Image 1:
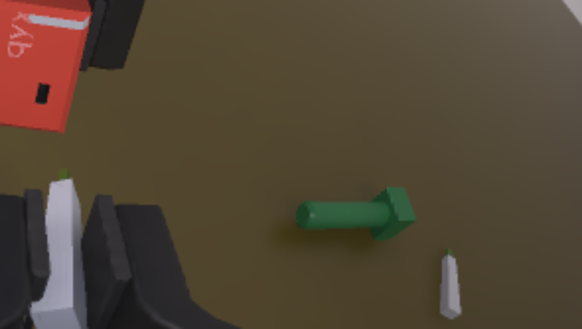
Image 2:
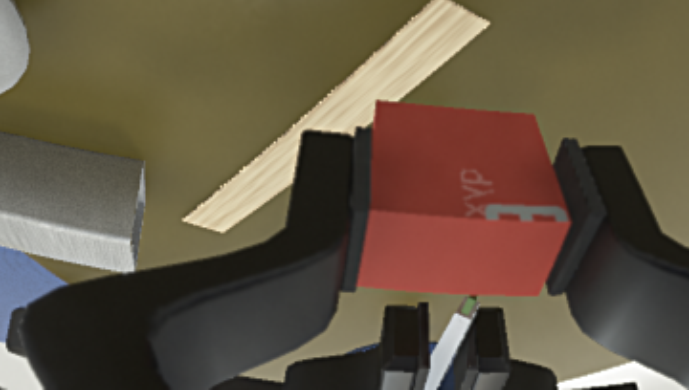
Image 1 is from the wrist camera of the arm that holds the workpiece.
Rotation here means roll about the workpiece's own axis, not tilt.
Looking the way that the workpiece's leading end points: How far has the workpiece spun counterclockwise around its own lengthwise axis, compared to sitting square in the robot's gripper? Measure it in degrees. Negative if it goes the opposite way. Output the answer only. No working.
27
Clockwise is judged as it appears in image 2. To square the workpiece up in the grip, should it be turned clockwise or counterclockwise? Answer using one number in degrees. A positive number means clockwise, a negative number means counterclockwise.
-27
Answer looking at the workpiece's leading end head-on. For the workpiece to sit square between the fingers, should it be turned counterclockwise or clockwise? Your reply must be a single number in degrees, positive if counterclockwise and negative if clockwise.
27
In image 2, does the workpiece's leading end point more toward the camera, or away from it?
Toward
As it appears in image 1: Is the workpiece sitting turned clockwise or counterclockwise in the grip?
Counterclockwise
